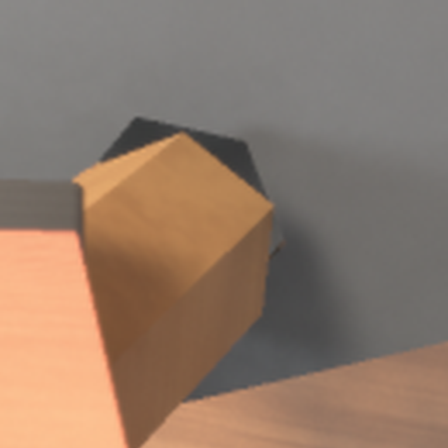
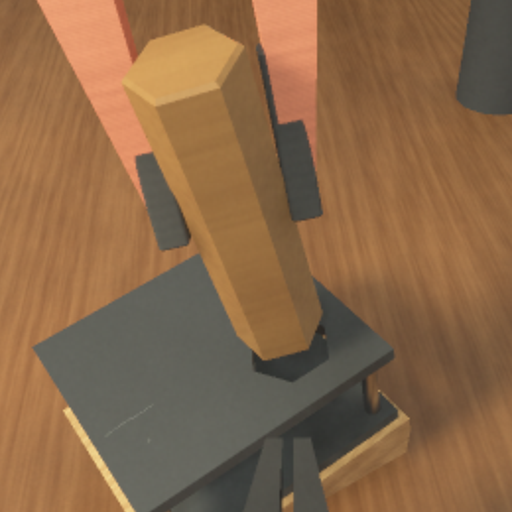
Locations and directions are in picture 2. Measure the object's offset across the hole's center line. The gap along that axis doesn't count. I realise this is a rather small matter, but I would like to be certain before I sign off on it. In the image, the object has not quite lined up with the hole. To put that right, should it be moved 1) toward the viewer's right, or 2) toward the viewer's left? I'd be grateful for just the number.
1

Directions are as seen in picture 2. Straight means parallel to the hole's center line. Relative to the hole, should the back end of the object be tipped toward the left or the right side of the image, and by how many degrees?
Toward the right side, 4 degrees

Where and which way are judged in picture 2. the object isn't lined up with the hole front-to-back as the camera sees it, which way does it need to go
forward, toward the camera

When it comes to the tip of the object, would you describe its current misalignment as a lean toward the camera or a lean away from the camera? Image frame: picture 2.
Away

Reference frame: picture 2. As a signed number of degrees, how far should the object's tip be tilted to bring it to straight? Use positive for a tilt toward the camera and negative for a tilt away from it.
+4°

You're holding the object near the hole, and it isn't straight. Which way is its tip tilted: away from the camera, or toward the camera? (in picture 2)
away
